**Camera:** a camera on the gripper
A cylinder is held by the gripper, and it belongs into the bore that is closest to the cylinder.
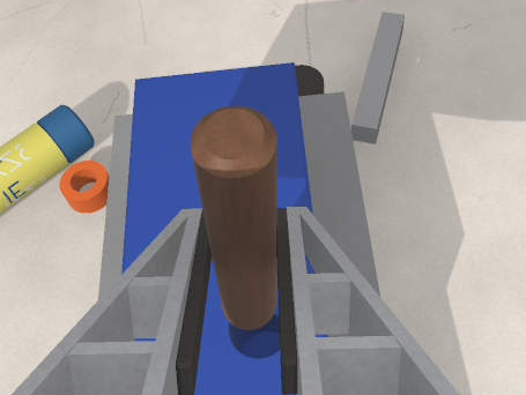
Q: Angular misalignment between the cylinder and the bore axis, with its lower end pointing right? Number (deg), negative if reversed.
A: -3

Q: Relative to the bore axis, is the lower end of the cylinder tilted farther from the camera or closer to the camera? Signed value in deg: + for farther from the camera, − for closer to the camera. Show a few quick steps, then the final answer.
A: If it were straight, the cylinder would be seen about 23° from end-on
It's seen about 19° from end-on
Its tail end leans 23 - 19 = 4° closer to the camera, so its lower end points farther from the camera
Final answer: +4

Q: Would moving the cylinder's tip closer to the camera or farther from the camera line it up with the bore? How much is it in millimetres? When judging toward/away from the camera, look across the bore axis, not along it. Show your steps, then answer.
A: Lower end at (249, 306), bore at (259, 327)
Gap along the axis ≈ 11.2 mm
Pushed straight in, it lands at (256, 330)
Its miss has a component of 2.3 px closer to the camera
Scale that way ≈ 5.5 px/mm
Offset = 2.3 / 5.5 = 0.4 mm
Final answer: farther, 0.4 mm
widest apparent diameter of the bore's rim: 62 px
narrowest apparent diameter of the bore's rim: 59 px
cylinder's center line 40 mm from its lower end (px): (237, 183)
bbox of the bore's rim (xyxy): [228, 298, 290, 358]
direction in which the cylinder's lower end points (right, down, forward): [0.00, 0.54, 0.84]
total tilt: 5 degrees
